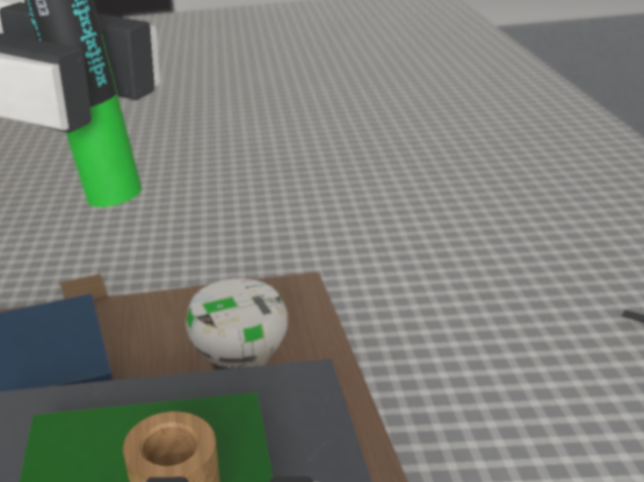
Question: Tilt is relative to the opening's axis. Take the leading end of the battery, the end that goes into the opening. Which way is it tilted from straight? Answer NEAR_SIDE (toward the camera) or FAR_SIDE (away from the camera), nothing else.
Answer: NEAR_SIDE
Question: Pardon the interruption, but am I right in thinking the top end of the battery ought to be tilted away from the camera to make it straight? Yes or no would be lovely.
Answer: No
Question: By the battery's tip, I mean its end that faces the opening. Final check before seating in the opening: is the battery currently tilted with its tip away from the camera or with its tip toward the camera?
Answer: It is tilted with its tip 4° toward the camera.
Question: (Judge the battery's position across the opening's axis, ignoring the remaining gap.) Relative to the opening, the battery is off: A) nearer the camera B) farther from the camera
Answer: B
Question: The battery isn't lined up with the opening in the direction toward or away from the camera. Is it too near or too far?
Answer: Too far
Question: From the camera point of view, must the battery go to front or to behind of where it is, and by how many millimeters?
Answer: To front, 5.2 mm
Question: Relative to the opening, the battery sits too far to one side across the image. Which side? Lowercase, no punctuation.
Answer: left
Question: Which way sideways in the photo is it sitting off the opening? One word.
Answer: left
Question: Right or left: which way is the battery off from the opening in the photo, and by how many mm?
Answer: Left, 3.6 mm
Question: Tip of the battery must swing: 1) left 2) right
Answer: 1
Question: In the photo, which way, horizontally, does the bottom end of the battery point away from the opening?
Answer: Right
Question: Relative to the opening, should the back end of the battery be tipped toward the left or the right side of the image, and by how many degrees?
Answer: Toward the right side, 6 degrees
